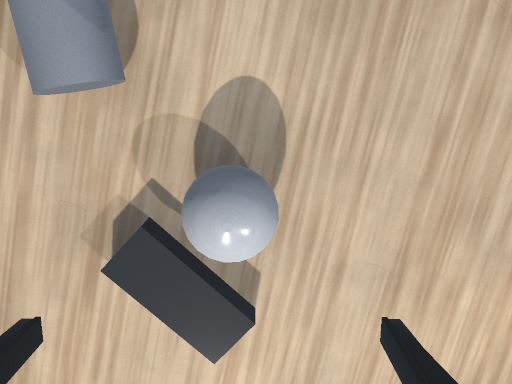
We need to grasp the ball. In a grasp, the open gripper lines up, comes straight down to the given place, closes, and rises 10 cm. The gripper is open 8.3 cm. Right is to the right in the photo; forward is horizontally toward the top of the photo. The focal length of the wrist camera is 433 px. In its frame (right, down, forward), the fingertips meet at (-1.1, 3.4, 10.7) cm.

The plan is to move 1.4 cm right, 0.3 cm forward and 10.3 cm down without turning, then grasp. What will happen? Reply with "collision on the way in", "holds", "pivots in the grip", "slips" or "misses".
holds
